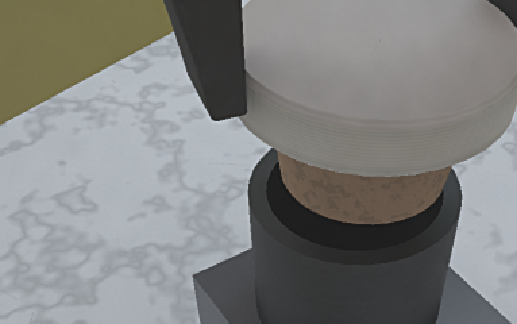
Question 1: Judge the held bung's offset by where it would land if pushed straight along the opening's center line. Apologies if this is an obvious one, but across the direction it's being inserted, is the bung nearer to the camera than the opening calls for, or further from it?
nearer
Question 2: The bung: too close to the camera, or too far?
Too close
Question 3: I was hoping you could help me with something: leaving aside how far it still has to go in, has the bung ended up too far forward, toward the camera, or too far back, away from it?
forward
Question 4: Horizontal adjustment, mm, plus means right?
-1.3 mm
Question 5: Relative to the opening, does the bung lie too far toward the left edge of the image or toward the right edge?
It lies too far toward the right edge.
